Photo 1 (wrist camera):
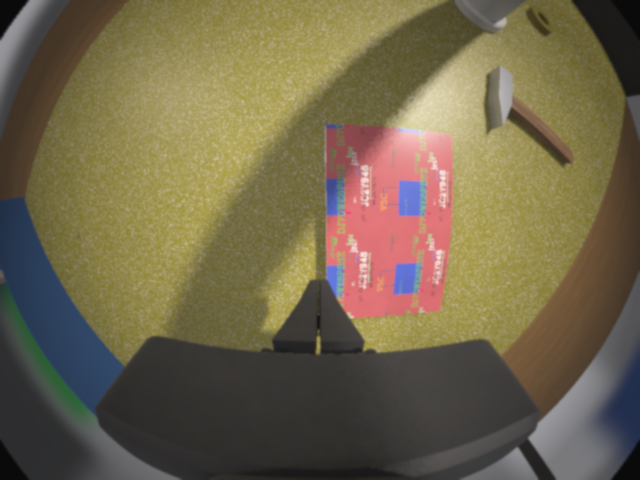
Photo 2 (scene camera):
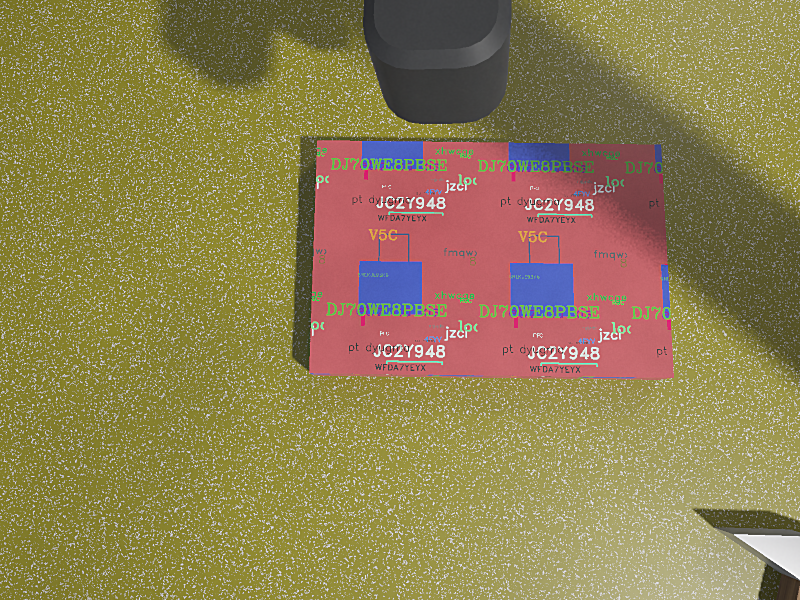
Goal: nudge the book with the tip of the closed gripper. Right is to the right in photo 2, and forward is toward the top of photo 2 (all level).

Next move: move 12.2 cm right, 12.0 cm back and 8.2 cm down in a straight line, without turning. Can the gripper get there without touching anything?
Yes
